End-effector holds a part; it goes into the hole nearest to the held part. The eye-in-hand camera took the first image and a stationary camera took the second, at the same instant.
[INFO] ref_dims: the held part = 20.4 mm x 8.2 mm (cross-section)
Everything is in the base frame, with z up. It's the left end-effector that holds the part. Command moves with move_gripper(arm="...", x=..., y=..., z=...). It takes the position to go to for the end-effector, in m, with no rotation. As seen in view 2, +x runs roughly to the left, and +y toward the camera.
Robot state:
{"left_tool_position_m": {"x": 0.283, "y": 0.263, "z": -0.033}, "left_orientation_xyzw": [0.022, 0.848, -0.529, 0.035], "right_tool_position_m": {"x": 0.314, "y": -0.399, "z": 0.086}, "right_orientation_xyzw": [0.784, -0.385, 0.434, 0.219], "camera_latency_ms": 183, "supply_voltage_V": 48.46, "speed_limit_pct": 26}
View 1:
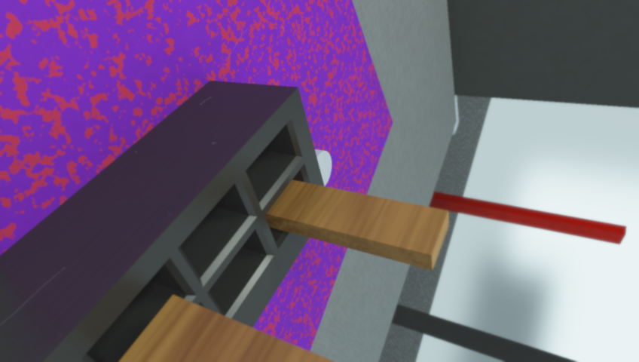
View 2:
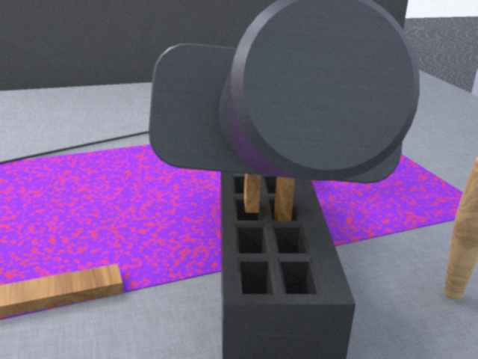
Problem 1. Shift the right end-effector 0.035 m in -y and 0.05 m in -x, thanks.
move_gripper(arm="right", x=0.264, y=-0.434, z=0.086)
